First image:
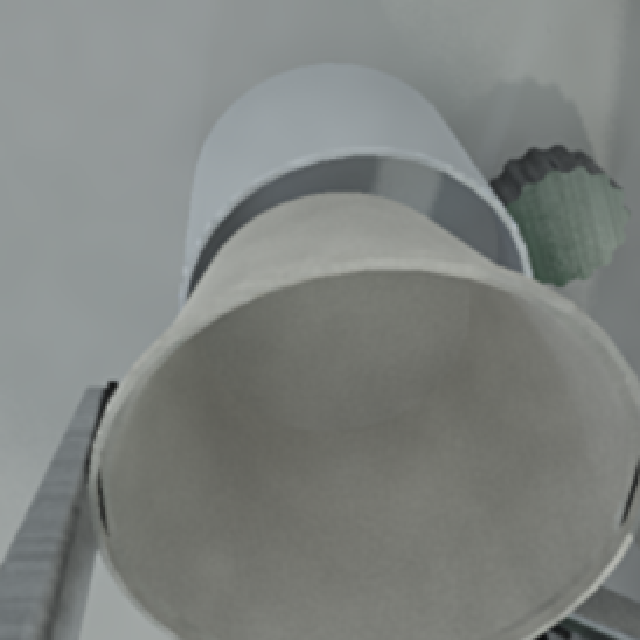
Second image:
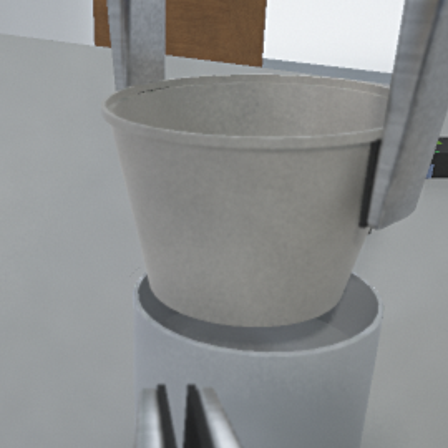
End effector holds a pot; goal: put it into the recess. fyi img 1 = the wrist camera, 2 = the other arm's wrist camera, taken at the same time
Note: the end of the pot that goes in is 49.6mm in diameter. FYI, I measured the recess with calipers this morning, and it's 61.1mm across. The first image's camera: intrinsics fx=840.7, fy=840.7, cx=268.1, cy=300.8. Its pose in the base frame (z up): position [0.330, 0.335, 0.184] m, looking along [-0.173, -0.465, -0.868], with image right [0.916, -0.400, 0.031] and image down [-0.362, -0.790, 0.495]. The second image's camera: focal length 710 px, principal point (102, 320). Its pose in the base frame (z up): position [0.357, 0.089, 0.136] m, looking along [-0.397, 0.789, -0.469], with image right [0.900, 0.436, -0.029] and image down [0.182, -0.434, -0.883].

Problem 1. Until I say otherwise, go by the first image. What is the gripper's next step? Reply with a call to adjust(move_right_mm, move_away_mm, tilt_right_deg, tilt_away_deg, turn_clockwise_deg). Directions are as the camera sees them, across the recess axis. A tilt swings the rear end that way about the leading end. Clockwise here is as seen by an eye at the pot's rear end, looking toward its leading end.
adjust(3.8, 1.0, 0, 0, 0)

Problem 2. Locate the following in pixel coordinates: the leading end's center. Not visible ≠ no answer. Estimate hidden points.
(335, 322)

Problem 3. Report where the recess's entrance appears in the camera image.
(355, 317)

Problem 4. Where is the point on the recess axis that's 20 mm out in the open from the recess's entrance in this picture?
(371, 381)

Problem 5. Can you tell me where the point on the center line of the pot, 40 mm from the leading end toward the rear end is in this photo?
(364, 473)

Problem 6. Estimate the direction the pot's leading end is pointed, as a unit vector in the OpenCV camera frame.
[-0.03, -0.49, 0.87]

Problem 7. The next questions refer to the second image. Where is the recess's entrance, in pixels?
(254, 292)

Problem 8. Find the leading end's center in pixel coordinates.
(243, 282)

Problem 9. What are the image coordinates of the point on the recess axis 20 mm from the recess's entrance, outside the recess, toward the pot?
(260, 220)

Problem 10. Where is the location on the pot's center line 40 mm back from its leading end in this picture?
(254, 129)

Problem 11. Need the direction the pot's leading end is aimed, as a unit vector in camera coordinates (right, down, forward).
[0.03, 0.88, 0.47]

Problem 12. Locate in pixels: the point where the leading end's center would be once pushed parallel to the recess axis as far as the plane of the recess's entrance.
(243, 287)

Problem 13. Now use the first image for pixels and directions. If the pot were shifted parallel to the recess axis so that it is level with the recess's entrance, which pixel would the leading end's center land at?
(334, 317)

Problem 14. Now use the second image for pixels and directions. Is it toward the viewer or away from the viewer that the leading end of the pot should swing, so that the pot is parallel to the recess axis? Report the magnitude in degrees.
0 degrees

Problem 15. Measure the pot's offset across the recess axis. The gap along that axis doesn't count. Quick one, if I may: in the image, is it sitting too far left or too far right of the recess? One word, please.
left

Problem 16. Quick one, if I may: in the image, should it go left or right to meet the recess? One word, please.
right
